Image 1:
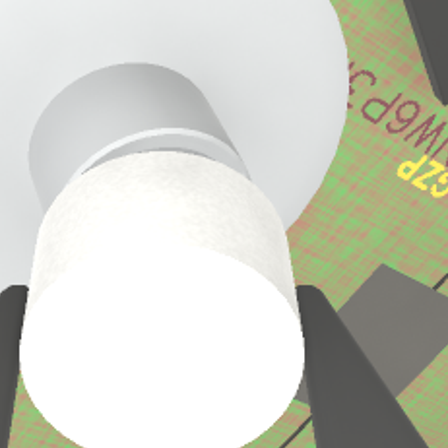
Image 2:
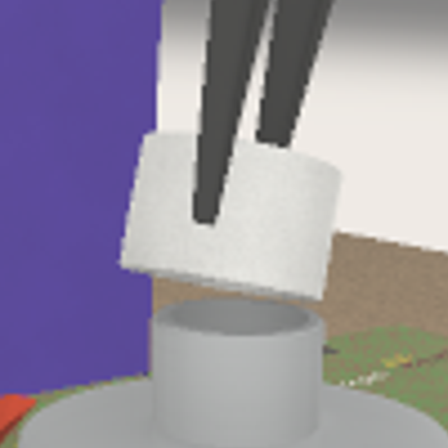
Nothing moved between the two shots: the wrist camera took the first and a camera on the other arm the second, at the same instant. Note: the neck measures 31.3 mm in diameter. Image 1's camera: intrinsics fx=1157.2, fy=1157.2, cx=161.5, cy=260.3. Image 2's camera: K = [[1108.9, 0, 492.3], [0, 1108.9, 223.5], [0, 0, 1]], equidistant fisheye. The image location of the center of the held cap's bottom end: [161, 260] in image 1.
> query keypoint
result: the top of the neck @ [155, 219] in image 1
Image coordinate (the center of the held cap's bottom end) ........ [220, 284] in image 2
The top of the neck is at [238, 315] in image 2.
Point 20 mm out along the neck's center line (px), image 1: [194, 305]
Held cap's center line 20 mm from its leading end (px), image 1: [161, 345]
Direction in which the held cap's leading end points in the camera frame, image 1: [0.00, -0.57, 0.82]
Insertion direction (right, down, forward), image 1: [-0.27, -0.61, 0.74]
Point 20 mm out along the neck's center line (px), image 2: [242, 205]
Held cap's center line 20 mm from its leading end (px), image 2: [239, 176]
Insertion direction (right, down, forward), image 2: [-0.07, 0.99, 0.13]
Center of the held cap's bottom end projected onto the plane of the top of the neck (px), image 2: [219, 313]
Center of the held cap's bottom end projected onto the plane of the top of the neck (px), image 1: [152, 239]
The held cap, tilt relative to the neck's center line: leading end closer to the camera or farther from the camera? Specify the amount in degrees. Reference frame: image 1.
Farther, 10°
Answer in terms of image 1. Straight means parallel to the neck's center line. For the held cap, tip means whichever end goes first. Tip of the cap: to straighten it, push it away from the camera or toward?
Toward
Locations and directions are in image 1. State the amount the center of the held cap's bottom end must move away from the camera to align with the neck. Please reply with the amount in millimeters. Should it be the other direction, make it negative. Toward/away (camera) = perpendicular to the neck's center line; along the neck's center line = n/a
-3.4
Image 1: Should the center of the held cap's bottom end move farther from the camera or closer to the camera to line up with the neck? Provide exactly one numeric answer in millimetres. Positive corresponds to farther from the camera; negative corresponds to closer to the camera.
-3.4
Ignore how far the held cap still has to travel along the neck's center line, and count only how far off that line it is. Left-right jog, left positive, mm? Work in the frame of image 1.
-1.6 mm
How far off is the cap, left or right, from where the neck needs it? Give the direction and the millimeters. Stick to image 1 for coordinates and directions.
1.6 mm left
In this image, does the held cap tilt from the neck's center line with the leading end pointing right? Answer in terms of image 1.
Yes
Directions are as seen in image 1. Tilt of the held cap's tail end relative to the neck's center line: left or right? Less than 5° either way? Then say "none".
Left
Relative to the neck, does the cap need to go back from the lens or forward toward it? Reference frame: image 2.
Forward toward the lens, 1.3 mm.
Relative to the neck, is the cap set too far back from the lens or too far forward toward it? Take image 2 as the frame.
Too far back from the lens, 1.3 mm.
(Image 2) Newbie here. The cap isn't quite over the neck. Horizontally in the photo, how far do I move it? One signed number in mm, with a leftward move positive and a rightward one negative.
-3.5 mm
